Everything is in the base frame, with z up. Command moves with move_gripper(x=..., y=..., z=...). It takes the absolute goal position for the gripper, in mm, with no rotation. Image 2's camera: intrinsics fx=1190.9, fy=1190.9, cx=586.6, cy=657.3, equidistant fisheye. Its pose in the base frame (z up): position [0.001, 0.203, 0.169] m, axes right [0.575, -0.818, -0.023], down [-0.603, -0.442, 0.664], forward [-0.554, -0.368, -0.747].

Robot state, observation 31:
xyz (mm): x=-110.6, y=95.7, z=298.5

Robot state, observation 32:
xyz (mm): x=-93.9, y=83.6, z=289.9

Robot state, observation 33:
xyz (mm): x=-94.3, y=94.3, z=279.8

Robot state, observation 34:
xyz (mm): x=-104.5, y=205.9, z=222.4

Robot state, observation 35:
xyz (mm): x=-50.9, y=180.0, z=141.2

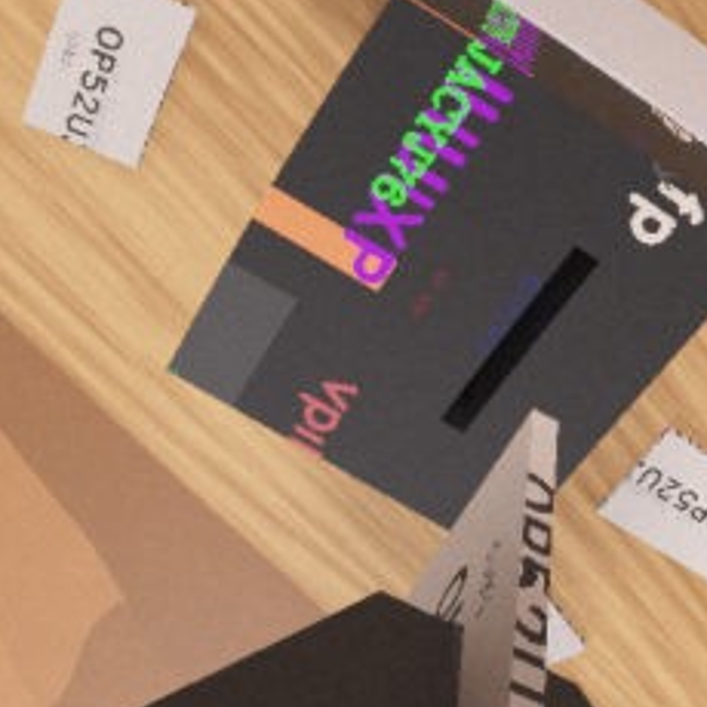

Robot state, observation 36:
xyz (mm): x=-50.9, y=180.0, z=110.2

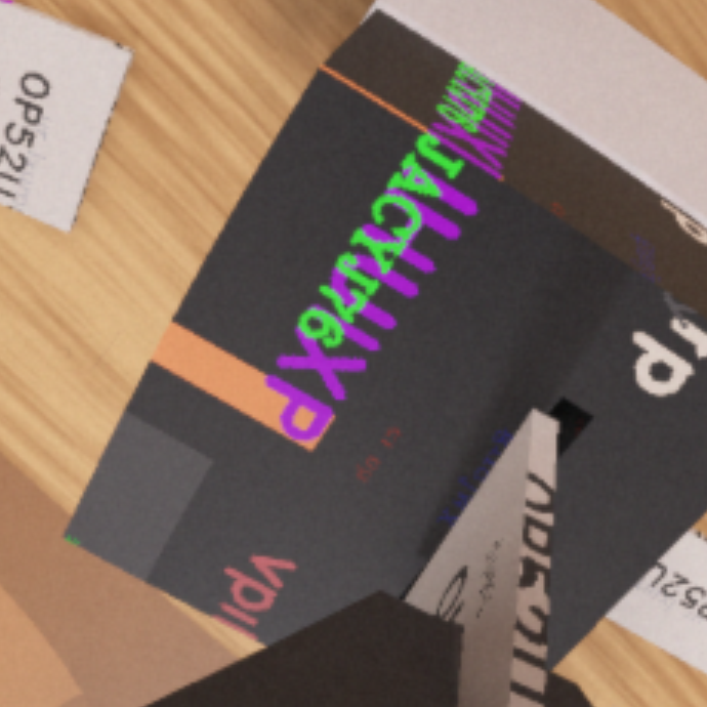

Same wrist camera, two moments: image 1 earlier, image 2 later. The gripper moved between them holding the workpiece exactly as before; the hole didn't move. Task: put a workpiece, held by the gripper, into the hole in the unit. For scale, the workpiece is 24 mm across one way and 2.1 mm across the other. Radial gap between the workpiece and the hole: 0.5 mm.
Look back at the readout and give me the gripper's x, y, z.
x=-50.9, y=180.0, z=110.2
